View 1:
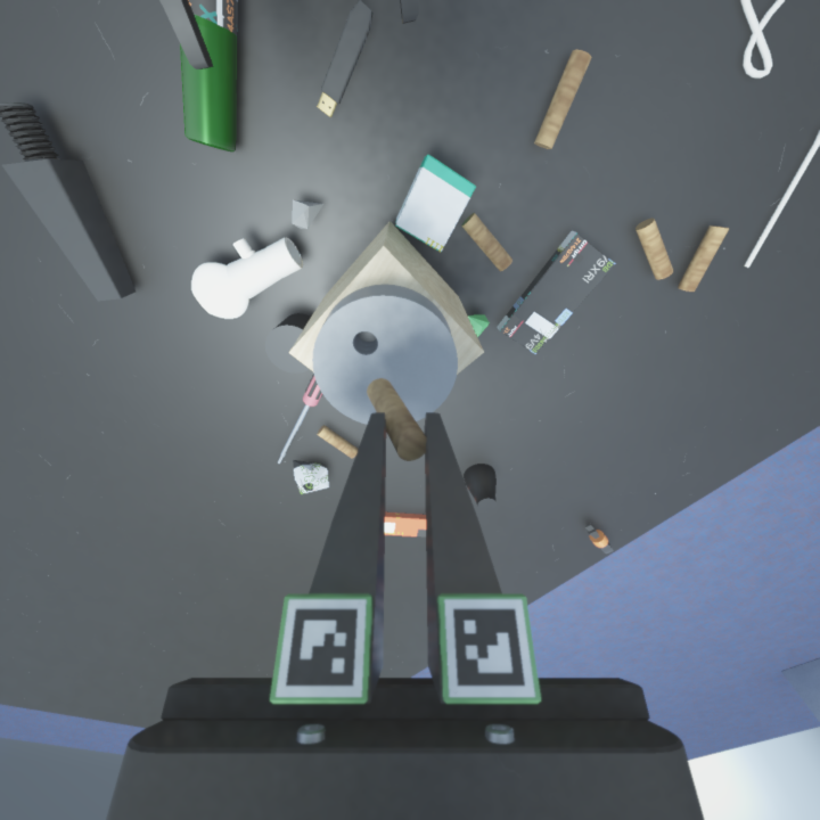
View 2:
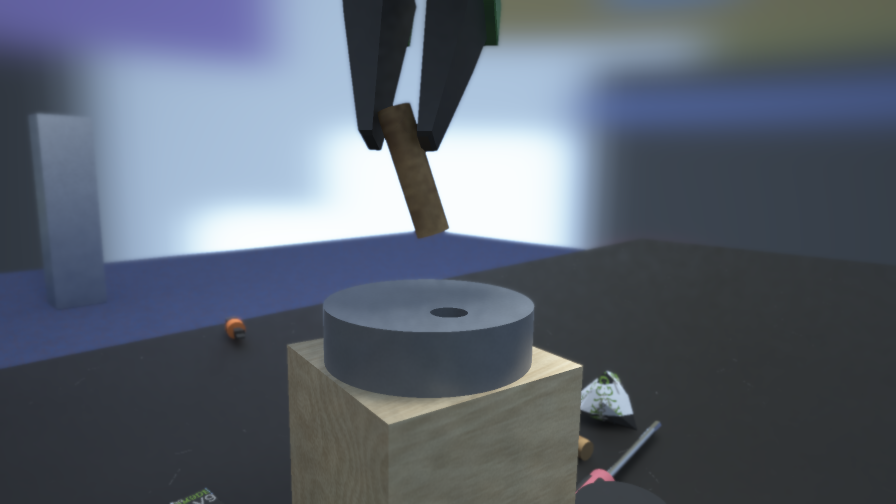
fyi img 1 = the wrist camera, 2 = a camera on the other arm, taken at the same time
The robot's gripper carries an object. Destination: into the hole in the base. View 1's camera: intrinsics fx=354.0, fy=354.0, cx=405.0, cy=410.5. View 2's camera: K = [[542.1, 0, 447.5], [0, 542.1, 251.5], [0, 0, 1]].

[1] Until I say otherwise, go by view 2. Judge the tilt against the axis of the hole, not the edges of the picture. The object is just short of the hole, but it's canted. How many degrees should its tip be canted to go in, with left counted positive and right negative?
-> +18°

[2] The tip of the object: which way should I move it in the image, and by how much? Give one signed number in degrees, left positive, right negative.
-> 18°

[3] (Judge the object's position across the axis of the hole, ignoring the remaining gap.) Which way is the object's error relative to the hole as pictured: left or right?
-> Left

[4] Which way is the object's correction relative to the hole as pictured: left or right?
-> Right

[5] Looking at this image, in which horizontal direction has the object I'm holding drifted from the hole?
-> To the left.

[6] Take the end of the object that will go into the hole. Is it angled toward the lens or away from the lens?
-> Toward the lens

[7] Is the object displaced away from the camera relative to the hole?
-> Yes

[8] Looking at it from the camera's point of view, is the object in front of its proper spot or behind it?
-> behind

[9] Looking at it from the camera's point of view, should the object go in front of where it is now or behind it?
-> front
